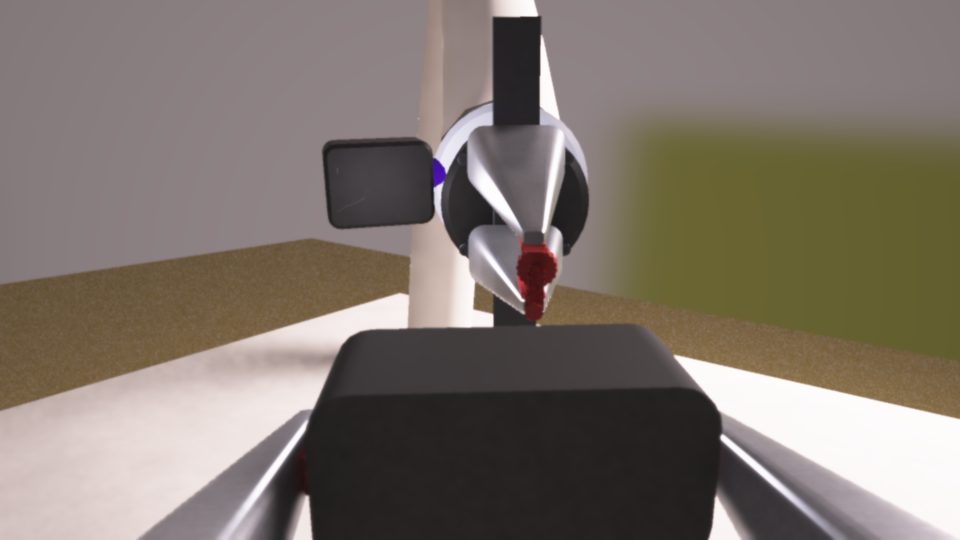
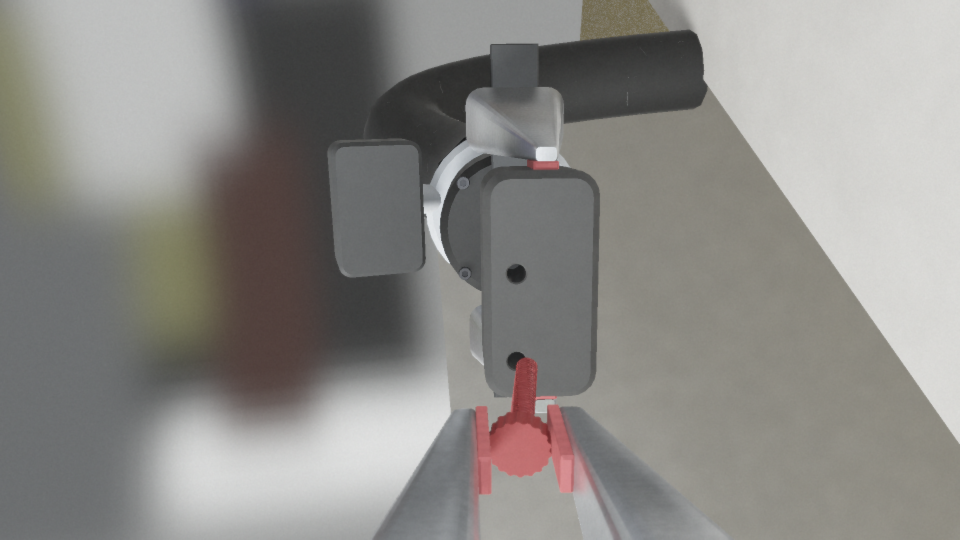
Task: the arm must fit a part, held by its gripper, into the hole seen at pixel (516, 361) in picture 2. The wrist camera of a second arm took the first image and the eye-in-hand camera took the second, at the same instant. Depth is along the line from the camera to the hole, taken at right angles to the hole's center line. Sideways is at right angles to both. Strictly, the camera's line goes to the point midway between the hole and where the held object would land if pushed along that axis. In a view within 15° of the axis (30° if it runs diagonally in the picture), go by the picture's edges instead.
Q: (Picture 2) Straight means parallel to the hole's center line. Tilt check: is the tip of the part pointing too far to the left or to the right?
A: right
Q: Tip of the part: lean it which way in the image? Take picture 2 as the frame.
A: Left
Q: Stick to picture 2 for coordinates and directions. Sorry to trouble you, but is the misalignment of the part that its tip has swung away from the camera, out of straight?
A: No
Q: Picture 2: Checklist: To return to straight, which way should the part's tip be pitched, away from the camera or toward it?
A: The tip should be pitched 7° away from the camera.
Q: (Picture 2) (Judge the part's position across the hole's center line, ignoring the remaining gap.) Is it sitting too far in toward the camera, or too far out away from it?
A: Too far in toward the camera
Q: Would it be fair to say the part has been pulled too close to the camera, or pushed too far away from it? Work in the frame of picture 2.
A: pulled
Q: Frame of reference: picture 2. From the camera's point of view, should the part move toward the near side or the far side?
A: Toward the far side.
